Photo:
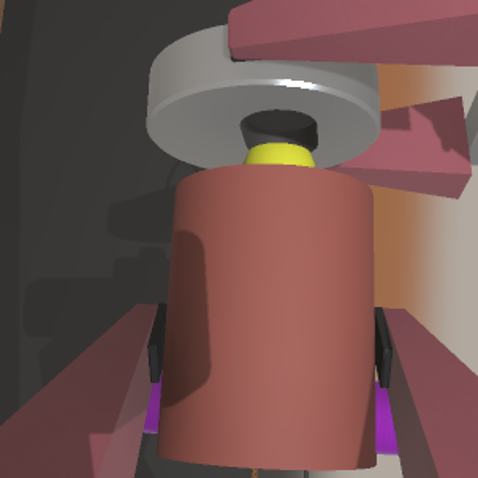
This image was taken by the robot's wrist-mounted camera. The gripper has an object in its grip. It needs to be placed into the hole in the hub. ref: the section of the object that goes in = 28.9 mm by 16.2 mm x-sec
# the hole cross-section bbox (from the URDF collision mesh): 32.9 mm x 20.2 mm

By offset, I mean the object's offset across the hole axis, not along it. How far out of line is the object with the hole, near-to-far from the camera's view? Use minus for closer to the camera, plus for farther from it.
-18 mm

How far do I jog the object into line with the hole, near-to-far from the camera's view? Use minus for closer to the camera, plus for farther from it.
+18 mm

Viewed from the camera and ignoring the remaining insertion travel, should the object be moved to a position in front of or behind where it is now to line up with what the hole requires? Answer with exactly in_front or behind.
behind

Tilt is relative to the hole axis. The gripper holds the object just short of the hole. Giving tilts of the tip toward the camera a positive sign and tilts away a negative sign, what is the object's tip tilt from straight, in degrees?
+2°

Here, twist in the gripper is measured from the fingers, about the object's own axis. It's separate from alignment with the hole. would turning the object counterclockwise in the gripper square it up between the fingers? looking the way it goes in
yes

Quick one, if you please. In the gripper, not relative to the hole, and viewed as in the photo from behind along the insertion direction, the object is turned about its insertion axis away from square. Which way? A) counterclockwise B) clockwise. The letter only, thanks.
B

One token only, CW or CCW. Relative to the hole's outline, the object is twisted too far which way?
CW

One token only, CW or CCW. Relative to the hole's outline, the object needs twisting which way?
CCW

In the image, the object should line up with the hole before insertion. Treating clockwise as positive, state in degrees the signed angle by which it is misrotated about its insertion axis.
+16°

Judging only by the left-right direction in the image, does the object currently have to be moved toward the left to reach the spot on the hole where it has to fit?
No

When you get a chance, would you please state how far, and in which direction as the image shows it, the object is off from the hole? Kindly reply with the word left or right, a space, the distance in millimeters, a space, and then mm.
left 1 mm
